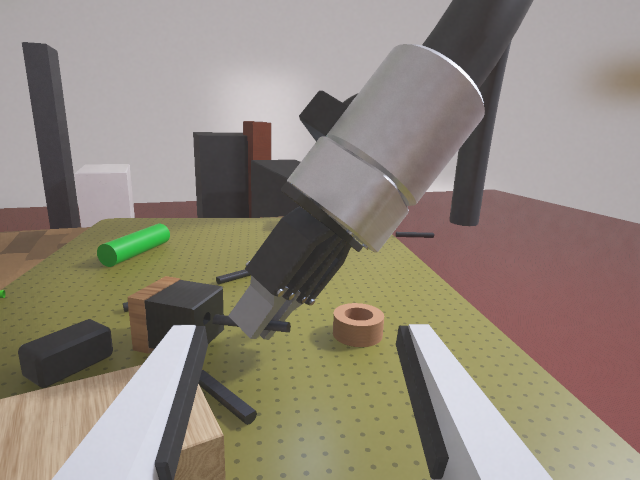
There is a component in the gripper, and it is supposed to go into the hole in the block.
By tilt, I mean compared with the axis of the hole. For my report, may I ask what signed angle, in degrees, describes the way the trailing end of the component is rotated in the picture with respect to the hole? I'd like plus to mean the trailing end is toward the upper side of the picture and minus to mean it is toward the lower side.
+4°
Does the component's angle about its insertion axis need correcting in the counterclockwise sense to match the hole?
Yes.
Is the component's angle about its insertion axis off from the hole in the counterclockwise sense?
No.
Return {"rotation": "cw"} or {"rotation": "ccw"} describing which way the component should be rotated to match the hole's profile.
{"rotation": "ccw"}
